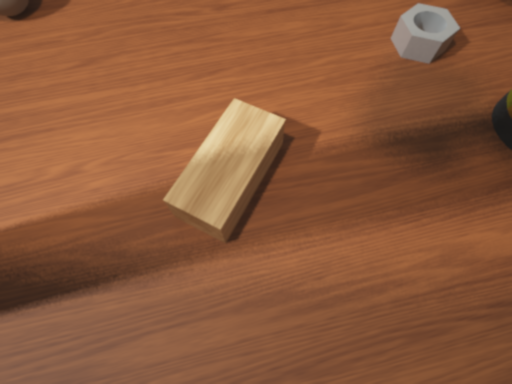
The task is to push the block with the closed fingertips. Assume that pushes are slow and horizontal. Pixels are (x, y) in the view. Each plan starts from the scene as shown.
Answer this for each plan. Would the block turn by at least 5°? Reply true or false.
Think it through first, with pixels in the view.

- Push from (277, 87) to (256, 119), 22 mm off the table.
Center of mass: (230, 168)
The line of the push goes through the center of mass.
That leaves almost no lever to turn it.
Answer: false

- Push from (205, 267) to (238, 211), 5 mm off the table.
Center of mass: (230, 168)
Looking along the push, its line passes 16 mm right of the center of mass.
Pushing on the right turns it counterclockwise.
Answer: true

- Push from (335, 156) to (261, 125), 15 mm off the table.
Center of mass: (230, 168)
Looking along the push, its line passes 37 mm right of the center of mass.
Pushing on the right turns it counterclockwise.
Answer: true
